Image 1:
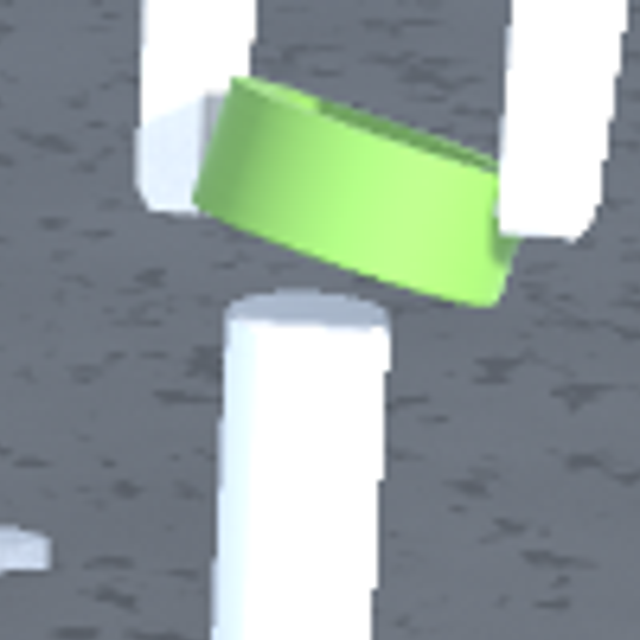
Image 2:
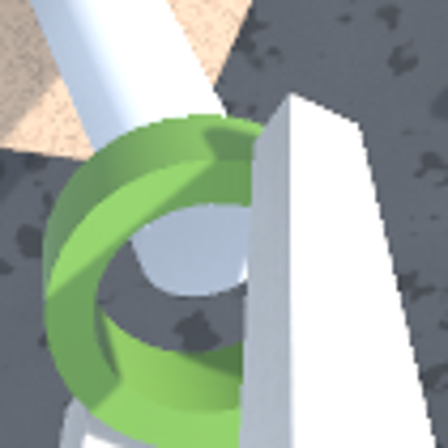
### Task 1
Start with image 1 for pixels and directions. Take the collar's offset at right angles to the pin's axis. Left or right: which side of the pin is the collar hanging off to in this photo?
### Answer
right
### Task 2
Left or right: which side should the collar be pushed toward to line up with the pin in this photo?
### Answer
left
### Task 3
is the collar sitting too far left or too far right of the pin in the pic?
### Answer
too far right
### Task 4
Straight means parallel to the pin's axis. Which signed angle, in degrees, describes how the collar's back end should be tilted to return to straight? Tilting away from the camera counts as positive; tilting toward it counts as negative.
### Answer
-10°
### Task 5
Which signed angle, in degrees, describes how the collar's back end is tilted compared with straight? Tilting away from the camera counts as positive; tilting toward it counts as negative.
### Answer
+10°
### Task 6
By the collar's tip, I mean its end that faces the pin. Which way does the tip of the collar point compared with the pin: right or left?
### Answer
Left
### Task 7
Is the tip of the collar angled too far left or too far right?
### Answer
Too far left
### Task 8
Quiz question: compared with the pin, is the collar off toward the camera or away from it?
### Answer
Away from it
